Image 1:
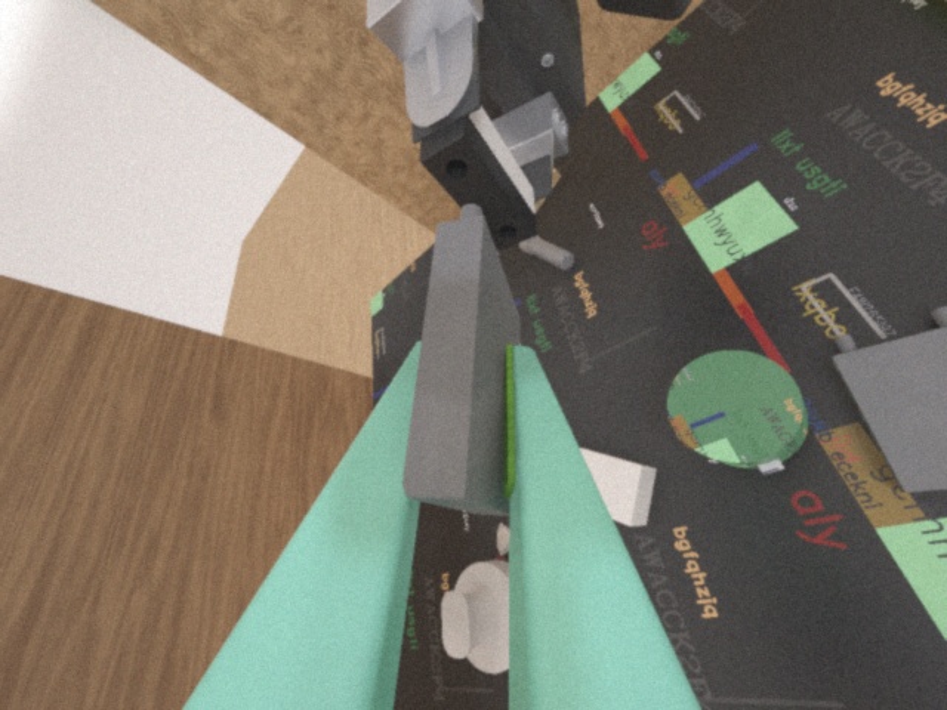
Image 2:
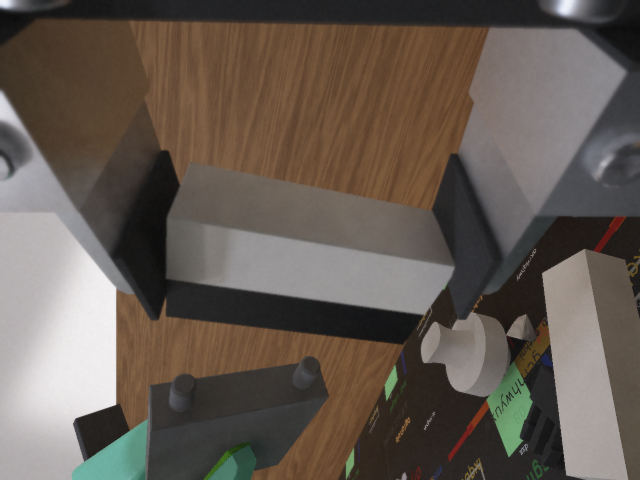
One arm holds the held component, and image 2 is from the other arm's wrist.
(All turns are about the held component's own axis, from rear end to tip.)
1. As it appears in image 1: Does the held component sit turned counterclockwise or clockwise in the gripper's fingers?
Counterclockwise
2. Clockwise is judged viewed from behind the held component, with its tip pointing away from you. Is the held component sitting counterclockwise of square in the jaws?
Yes
